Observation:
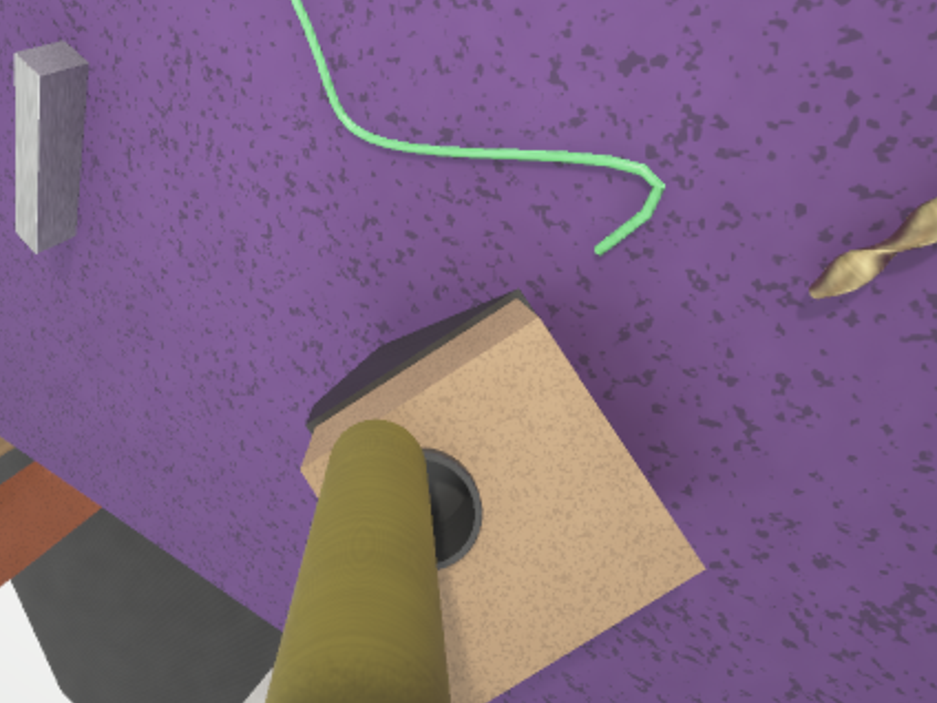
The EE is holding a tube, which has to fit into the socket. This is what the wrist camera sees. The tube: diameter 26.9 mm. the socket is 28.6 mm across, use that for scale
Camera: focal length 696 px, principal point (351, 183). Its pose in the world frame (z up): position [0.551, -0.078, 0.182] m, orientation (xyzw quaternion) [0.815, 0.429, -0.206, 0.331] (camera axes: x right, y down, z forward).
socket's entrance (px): (422, 512)
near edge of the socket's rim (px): (422, 459)
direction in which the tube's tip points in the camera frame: [0.07, 0.02, 1.00]
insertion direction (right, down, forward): [0.07, 0.02, 1.00]
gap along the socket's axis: 1.3 mm
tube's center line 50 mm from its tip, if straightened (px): (369, 564)
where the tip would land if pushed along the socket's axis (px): (377, 466)
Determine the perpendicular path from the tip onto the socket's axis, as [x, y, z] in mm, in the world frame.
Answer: [16.9, 2.7, -2.6]
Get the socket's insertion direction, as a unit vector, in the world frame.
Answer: [0.00, -0.68, -0.73]
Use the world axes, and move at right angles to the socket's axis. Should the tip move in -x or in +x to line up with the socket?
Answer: +x
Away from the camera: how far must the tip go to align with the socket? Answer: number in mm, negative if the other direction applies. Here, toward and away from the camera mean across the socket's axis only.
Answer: 12.1
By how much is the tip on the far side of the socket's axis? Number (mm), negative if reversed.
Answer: -12.1
